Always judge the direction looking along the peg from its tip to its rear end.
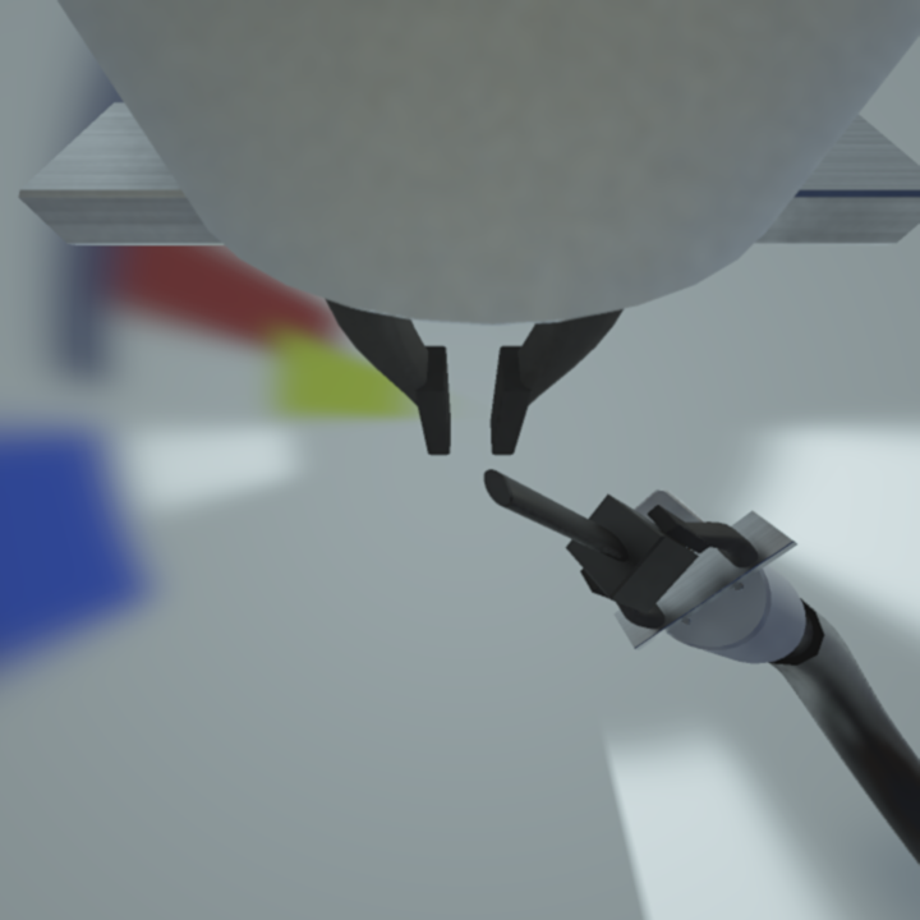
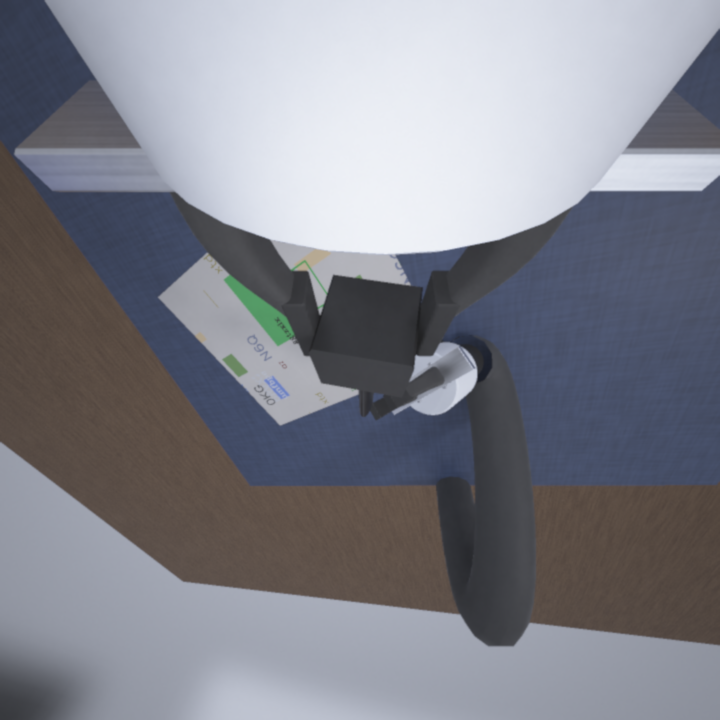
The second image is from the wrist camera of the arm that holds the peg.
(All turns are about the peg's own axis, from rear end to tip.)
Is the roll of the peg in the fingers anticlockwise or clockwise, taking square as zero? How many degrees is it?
11 degrees anticlockwise
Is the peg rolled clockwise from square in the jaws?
no
